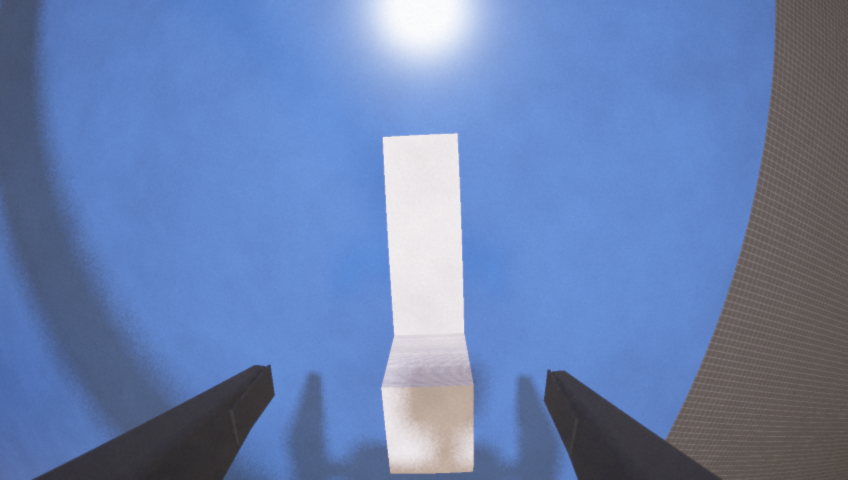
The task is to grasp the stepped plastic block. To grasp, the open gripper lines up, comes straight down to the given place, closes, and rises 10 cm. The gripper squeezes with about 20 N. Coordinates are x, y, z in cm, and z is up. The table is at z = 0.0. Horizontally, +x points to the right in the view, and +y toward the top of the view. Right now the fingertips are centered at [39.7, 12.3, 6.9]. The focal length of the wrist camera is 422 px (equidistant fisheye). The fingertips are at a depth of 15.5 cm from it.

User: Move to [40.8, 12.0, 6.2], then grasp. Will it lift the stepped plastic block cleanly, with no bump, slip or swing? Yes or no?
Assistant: Yes

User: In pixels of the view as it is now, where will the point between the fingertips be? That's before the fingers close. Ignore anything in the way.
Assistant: [436, 384]
